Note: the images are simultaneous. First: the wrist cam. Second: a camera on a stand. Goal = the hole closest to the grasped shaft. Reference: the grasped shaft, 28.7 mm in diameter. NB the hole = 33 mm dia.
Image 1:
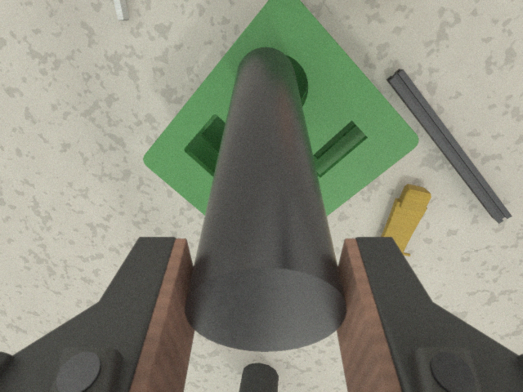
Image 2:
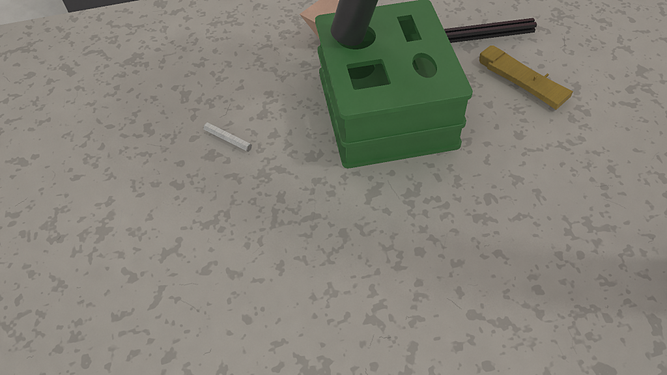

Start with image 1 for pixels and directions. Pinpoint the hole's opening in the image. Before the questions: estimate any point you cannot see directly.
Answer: [275, 88]
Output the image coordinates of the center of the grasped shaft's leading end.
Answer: [265, 78]
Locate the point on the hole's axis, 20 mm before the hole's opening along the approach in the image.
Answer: [271, 93]
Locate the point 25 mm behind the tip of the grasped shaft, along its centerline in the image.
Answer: [265, 98]
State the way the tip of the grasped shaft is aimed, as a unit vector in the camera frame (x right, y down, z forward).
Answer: [0.00, -0.64, 0.77]
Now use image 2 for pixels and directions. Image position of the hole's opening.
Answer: [356, 36]
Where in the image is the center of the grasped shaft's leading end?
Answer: [347, 33]
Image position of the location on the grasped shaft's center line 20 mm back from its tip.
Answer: [353, 14]
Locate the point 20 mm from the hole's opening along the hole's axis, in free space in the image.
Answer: [355, 16]
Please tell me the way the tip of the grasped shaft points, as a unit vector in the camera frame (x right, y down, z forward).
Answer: [-0.23, 0.53, 0.82]
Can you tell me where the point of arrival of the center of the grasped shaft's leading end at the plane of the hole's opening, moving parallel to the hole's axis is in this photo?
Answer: [347, 37]
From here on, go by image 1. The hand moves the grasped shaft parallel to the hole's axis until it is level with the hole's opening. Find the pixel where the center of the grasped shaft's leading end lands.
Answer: [266, 77]
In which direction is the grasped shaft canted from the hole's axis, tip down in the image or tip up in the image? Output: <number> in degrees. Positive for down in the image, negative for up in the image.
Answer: -14.5
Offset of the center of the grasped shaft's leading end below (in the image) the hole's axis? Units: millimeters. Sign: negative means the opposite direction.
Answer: -5
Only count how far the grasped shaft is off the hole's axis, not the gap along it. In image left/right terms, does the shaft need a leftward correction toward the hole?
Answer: No
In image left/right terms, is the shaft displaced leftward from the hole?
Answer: Yes
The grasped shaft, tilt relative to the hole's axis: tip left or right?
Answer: left
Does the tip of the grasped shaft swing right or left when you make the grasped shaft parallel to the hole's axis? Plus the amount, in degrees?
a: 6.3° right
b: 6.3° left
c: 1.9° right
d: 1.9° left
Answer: a
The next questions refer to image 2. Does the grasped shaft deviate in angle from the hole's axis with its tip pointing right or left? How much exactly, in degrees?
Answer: 15.5° left
